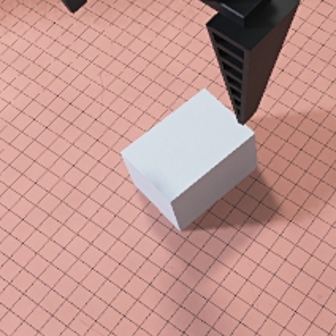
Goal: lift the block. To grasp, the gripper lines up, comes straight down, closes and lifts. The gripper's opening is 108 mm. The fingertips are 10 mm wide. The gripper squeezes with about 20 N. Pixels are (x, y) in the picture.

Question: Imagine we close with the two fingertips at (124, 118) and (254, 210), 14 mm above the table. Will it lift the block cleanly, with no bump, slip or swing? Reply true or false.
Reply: true
